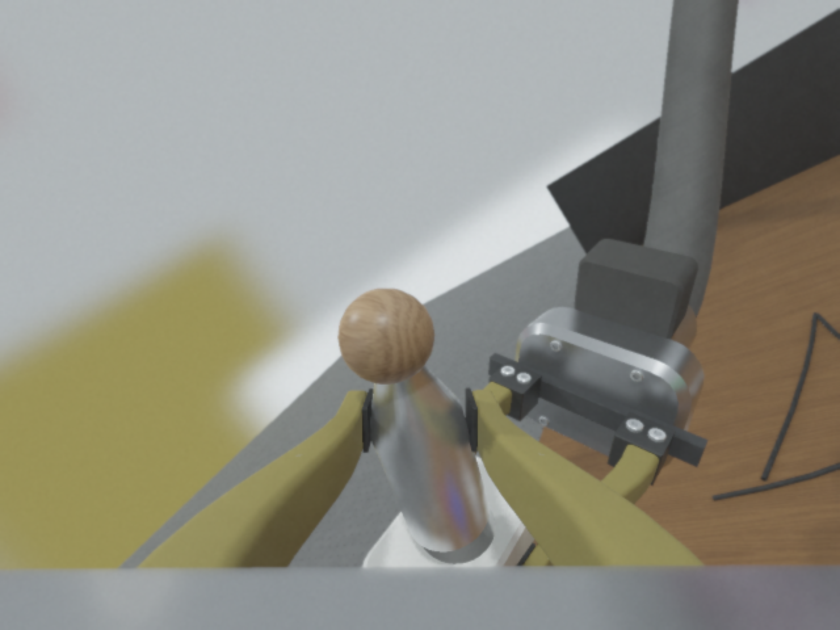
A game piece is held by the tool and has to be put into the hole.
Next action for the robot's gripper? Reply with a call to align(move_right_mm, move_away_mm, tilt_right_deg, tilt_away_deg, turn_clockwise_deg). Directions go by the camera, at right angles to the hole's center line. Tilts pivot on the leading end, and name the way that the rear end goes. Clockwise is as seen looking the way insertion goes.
align(1.6, 3.0, 8, -7, 0)
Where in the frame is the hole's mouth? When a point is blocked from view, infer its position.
(455, 524)
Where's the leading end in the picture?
(448, 513)
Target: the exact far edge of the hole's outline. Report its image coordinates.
(451, 489)
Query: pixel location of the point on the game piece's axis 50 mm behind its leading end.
(395, 361)
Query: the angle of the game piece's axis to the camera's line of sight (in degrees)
38°
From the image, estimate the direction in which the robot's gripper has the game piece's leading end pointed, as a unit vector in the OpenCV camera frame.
[0.25, 0.84, 0.49]
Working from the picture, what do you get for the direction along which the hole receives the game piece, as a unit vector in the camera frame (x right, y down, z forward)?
[0.11, 0.80, 0.60]
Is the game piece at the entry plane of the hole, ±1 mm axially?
No
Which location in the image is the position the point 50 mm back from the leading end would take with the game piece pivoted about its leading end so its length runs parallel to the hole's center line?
(430, 374)
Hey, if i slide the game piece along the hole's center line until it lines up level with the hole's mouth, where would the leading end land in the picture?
(451, 535)
